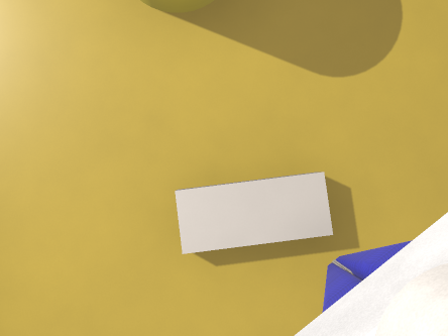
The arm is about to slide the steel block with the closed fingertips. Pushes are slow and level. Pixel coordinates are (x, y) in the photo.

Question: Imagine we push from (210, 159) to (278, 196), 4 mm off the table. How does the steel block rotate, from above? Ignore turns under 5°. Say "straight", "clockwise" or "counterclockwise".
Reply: clockwise
